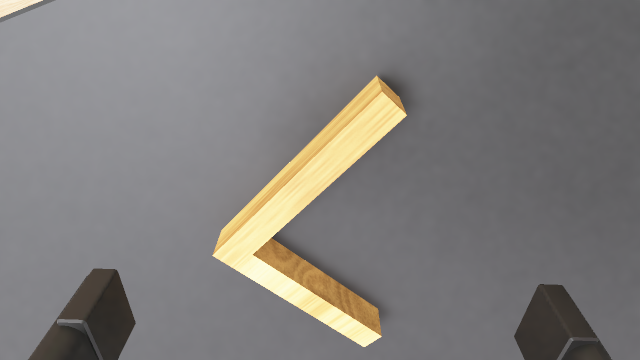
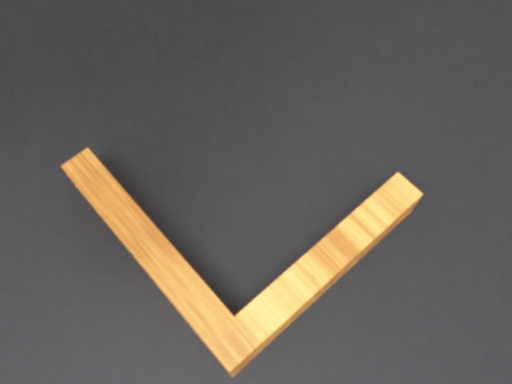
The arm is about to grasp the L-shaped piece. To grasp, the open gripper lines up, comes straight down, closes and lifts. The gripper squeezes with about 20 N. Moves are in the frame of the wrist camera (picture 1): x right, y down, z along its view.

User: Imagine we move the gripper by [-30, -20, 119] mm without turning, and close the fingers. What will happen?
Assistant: It's held firmly, and lifts cleanly.

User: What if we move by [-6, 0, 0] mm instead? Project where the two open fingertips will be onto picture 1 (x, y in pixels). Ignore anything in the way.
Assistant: [106, 297] and [502, 311]
